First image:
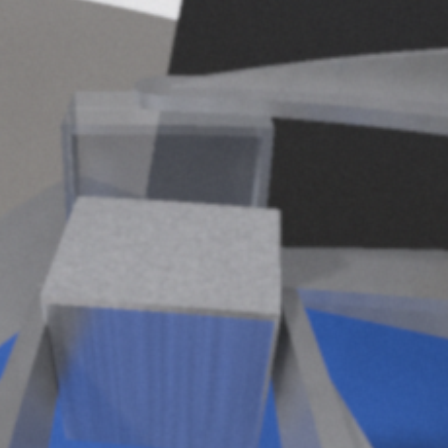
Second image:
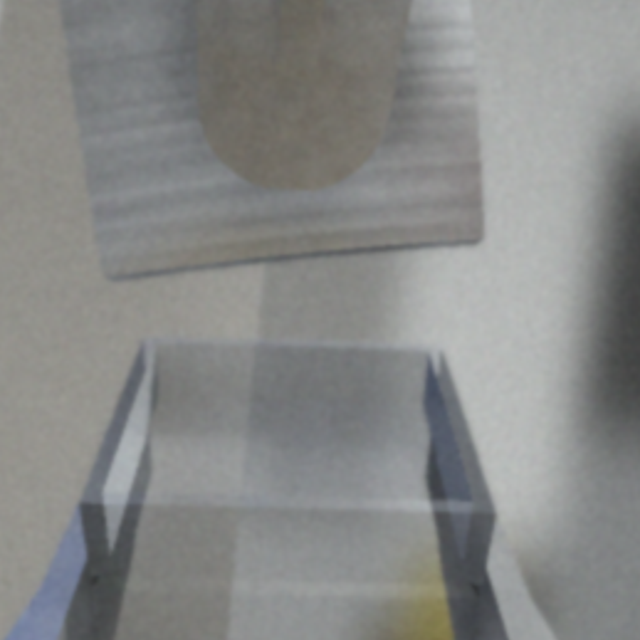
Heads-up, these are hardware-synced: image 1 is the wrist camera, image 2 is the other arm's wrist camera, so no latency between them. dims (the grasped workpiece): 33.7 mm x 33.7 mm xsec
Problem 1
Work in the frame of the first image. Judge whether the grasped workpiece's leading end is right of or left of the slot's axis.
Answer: right
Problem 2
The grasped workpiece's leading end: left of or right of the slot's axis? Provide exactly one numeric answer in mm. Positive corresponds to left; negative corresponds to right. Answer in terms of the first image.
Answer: -2.2
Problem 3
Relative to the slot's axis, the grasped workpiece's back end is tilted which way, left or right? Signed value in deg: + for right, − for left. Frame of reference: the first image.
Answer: -6
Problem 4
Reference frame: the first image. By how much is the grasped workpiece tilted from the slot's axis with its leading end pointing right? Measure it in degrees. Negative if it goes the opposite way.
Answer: 6
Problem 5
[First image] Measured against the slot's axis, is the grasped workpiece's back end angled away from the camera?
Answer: yes
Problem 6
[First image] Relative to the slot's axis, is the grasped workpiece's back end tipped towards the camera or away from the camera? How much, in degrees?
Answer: away, 8°
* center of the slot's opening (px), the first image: (165, 218)
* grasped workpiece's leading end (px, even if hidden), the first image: (176, 276)
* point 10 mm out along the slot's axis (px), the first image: (165, 241)
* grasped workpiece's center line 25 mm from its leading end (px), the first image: (160, 379)
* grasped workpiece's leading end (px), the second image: (295, 229)
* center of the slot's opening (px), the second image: (290, 408)
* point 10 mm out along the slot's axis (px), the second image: (292, 331)
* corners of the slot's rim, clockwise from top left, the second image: (155, 343), (428, 350), (473, 501), (102, 492)
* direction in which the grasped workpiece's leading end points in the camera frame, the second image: [0.10, 0.86, 0.51]
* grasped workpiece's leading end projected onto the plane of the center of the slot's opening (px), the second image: (289, 417)
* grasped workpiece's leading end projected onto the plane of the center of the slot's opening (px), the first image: (176, 218)
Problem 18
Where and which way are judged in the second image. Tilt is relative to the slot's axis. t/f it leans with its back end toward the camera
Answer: false
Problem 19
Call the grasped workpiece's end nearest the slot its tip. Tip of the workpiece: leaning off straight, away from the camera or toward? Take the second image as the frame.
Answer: Toward
